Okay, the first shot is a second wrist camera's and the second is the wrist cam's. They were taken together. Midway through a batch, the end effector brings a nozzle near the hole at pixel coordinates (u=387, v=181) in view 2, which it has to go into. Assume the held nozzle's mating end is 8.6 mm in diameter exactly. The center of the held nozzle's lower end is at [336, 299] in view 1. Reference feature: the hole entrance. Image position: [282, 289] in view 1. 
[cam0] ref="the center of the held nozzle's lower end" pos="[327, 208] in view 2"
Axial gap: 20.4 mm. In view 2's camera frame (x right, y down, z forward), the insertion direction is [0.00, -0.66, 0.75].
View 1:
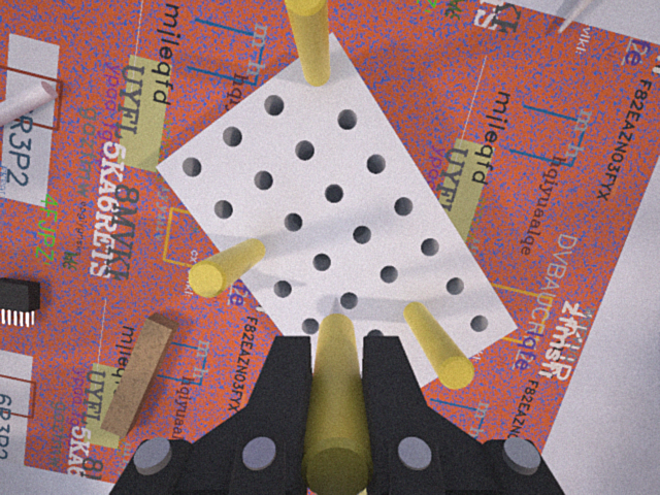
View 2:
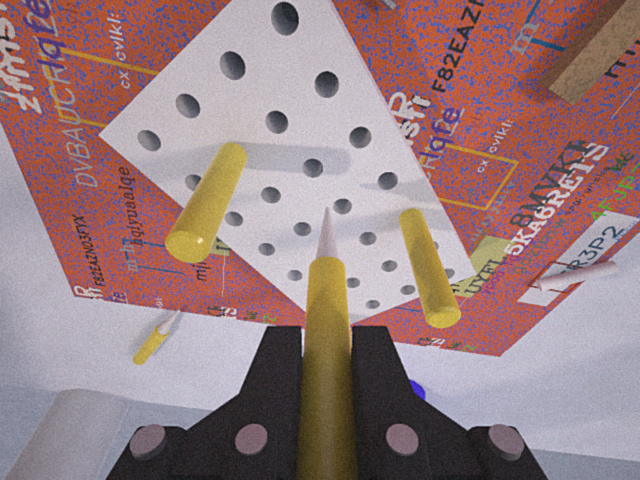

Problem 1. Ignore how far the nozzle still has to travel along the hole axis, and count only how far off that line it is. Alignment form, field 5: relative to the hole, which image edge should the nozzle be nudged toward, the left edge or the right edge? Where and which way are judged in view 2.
Right edge

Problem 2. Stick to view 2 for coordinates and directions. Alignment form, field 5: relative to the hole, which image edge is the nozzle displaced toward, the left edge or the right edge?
Left edge

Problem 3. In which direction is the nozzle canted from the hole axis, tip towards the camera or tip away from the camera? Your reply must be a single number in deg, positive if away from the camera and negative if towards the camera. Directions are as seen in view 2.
0

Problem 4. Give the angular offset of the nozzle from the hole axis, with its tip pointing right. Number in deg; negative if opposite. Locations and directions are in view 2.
0

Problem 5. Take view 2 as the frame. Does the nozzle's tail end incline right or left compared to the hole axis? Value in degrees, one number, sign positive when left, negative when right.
0
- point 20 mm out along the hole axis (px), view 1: [275, 301]
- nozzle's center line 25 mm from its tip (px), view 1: [336, 320]
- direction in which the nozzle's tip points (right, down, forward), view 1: [0.00, -0.18, 0.98]
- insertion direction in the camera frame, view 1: [0.00, -0.18, 0.98]
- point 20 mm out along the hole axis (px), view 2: [394, 206]
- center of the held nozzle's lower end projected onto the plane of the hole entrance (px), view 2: [327, 182]
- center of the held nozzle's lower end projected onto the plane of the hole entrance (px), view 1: [336, 287]
